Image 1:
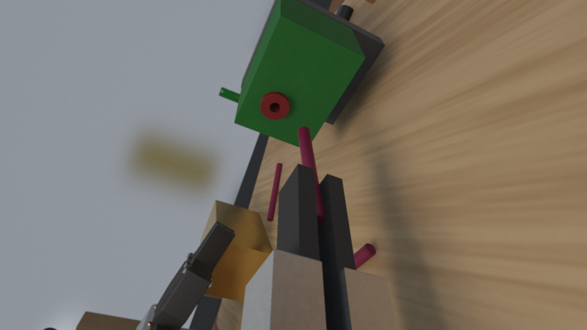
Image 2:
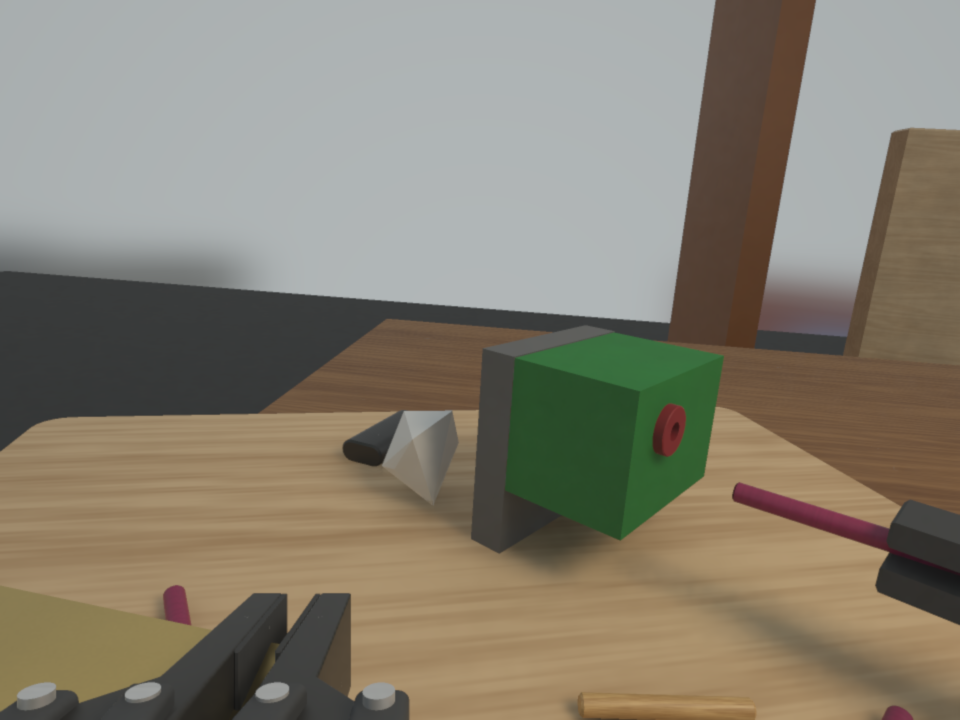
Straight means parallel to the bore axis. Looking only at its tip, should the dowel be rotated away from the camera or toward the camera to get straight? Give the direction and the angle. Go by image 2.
Away from the camera, 3°

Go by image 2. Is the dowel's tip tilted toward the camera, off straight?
Yes.

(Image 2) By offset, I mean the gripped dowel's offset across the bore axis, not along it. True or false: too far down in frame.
True

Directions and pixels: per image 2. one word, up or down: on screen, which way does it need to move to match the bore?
up

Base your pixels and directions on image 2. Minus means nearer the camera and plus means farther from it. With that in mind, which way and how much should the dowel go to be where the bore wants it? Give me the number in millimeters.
-11.4 mm

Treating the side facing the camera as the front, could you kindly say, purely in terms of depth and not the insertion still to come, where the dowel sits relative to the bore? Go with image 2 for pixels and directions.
Behind it

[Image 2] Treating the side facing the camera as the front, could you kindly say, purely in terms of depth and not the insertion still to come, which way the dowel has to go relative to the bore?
Toward the front
